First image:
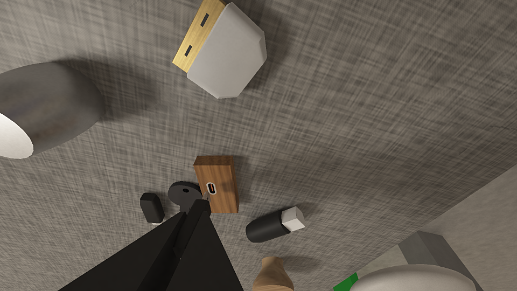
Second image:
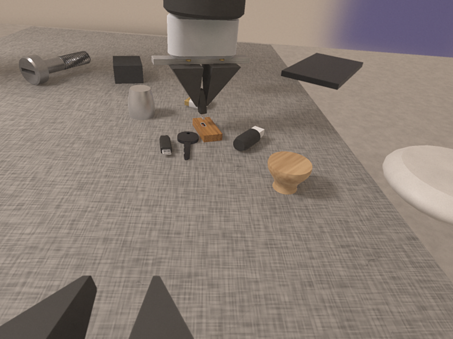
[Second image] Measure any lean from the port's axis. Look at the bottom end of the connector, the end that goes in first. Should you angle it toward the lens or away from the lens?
away

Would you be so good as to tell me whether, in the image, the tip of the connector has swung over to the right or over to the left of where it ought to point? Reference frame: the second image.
It has swung 7.2° over to the right.
